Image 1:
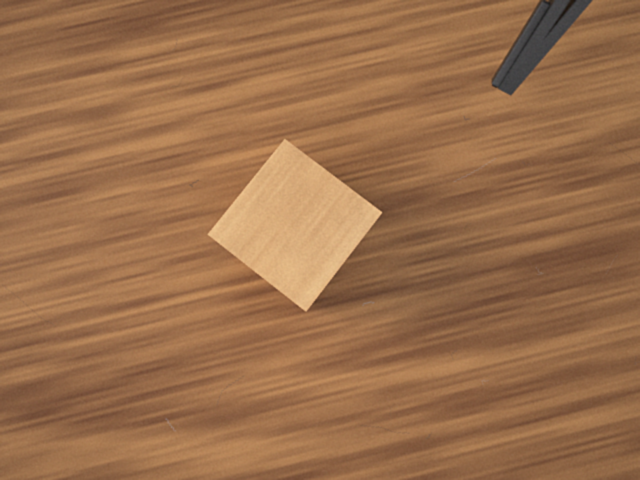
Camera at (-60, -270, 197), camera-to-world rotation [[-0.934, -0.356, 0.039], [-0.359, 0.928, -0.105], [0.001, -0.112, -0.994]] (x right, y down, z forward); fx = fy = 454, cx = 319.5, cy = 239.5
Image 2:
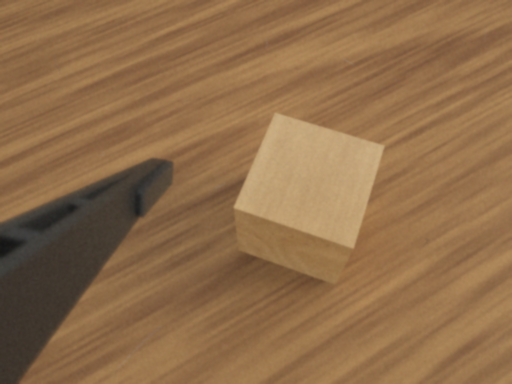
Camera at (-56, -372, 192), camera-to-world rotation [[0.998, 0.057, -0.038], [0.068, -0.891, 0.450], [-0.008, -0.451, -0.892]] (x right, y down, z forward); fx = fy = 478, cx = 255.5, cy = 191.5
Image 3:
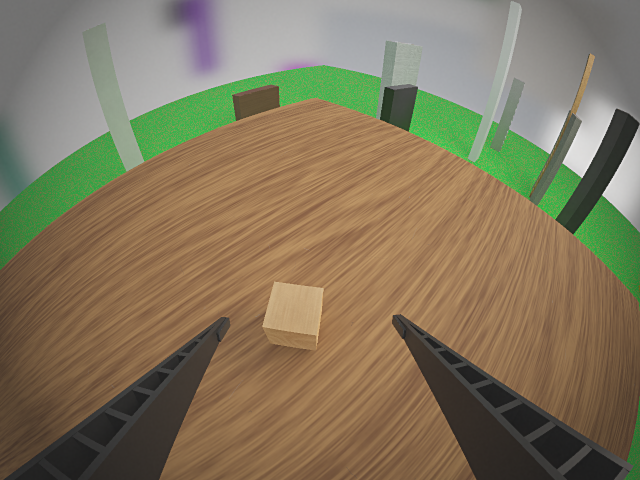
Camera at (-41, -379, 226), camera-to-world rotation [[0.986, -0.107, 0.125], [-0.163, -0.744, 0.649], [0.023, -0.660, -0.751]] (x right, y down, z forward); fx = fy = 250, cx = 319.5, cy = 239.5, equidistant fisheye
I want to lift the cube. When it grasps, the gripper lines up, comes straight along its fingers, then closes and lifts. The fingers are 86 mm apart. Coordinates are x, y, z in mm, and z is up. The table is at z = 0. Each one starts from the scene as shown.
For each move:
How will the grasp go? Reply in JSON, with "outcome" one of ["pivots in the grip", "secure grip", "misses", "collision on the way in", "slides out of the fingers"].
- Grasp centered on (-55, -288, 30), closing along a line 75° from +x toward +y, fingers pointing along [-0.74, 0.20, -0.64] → {"outcome": "secure grip"}
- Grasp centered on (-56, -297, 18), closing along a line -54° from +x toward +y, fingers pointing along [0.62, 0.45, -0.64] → {"outcome": "slides out of the fingers"}
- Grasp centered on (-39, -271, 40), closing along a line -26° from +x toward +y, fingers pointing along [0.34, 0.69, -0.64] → {"outcome": "secure grip"}
